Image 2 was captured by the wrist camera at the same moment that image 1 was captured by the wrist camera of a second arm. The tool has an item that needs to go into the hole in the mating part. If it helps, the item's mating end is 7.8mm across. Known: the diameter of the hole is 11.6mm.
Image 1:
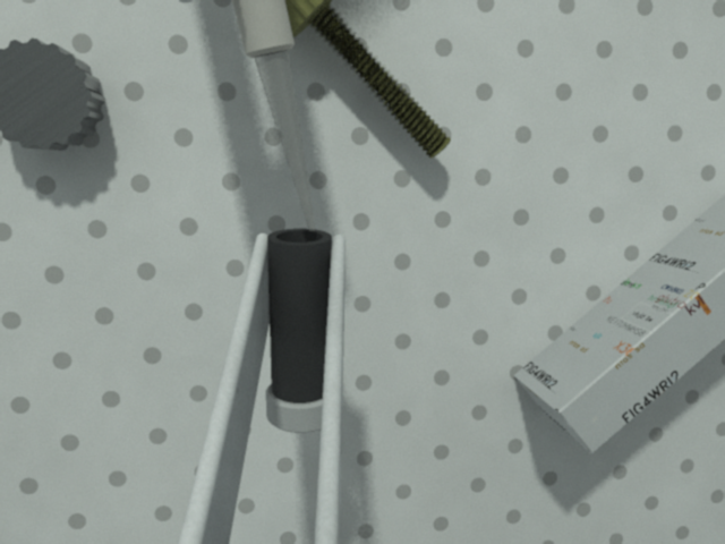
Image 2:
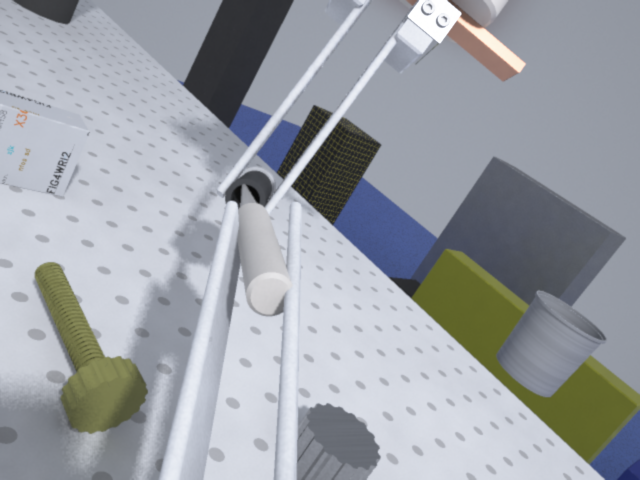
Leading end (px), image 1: (312, 230)
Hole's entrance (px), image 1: (299, 236)
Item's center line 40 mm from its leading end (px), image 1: (272, 60)
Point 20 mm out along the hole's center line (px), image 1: (298, 155)
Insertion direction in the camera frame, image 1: [-0.02, 0.95, 0.31]
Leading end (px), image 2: (243, 186)
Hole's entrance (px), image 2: (245, 199)
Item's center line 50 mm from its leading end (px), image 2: (253, 227)
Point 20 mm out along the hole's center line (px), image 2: (239, 206)
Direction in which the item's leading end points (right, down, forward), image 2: [-0.18, -0.34, 0.92]
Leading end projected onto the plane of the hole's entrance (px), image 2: (244, 185)
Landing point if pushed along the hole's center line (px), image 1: (312, 241)
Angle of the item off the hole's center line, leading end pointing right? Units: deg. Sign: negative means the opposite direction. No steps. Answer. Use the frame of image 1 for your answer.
+12.7
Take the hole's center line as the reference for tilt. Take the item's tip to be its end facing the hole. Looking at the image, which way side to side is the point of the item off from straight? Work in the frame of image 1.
Right
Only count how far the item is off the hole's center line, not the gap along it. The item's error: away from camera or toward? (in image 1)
Toward the camera.
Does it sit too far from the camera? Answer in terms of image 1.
No.
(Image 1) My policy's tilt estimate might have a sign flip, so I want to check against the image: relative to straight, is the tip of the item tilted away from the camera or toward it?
The tip is tilted toward the camera.
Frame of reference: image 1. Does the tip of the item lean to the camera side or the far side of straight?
It leans to the camera side, by 2.2°.
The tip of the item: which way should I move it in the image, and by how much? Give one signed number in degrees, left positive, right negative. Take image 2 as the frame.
-9.3°
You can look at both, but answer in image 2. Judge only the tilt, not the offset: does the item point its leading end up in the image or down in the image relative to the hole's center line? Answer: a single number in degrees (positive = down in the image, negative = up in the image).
-8.8
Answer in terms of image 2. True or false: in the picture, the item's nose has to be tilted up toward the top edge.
False
